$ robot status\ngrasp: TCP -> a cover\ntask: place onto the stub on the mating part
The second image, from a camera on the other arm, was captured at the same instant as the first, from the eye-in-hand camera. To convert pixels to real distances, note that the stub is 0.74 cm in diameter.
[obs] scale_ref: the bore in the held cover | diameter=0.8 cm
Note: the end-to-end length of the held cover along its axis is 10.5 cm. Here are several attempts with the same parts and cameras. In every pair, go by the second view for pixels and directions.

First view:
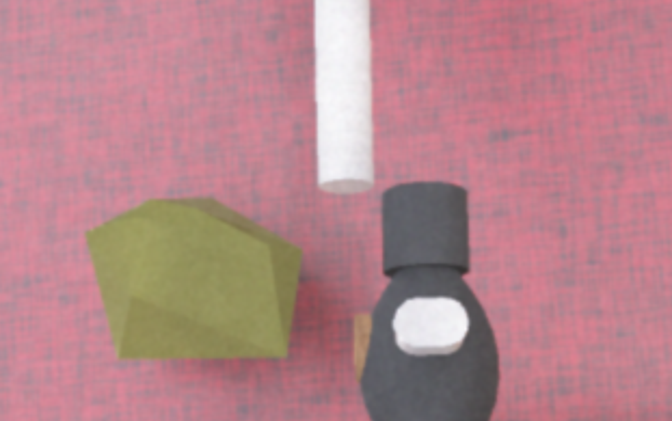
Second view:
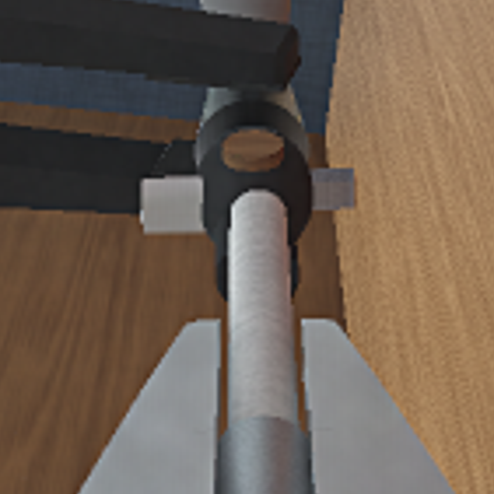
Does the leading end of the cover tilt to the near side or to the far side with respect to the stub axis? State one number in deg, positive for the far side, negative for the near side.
0
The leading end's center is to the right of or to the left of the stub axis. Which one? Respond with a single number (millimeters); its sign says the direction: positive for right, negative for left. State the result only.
0
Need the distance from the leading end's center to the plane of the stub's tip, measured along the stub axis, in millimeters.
1 mm

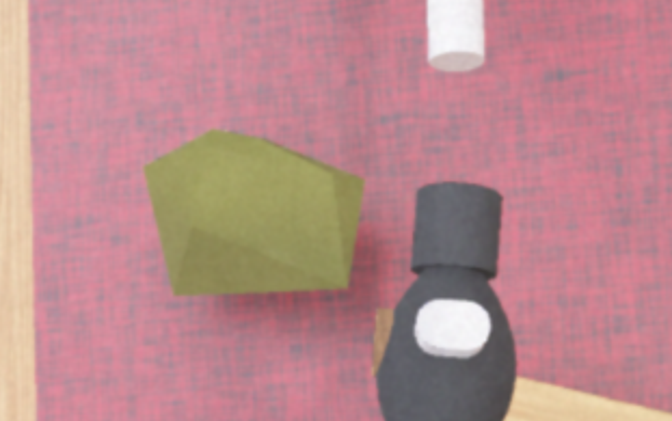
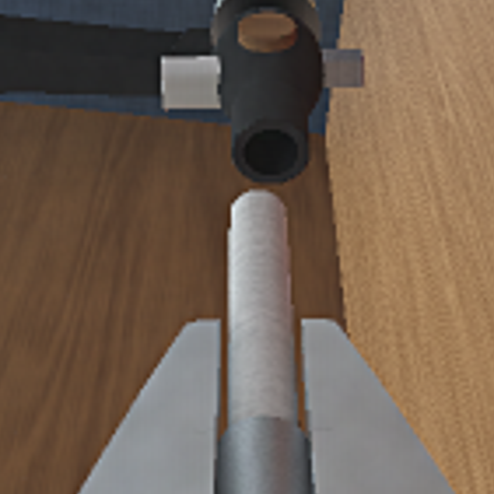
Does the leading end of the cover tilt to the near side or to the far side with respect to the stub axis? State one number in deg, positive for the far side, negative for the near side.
6
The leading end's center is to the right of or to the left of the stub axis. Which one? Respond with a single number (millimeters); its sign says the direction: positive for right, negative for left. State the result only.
2
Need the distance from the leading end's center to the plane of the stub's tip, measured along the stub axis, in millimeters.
18 mm

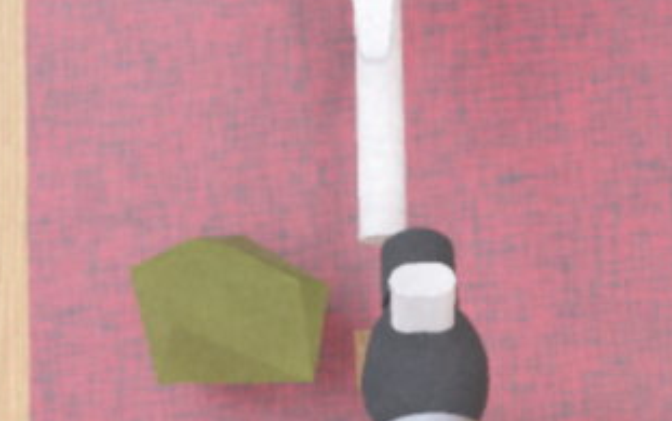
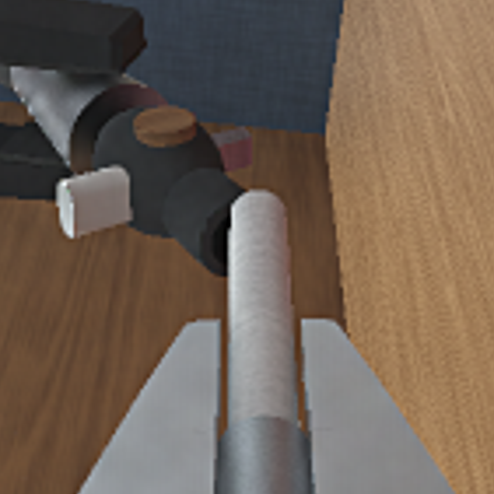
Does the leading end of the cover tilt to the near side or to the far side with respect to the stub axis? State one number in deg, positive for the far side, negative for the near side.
-2
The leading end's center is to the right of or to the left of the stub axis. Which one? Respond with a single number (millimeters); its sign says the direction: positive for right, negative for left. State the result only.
-3
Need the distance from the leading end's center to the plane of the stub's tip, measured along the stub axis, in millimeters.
3 mm

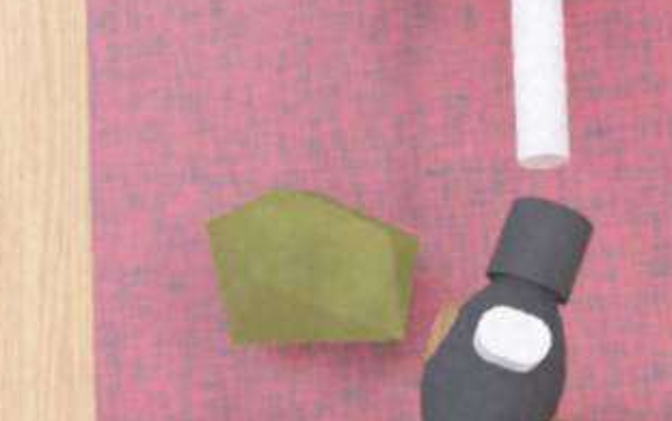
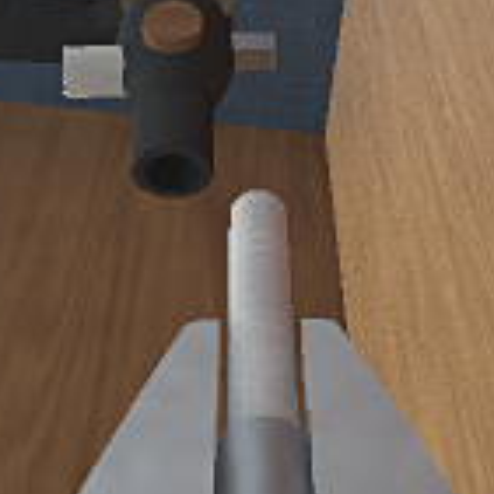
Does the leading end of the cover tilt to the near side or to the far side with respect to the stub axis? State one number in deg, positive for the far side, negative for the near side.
22
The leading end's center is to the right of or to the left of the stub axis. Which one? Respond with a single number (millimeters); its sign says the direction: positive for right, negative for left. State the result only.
-12
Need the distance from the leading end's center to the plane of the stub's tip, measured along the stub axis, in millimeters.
11 mm
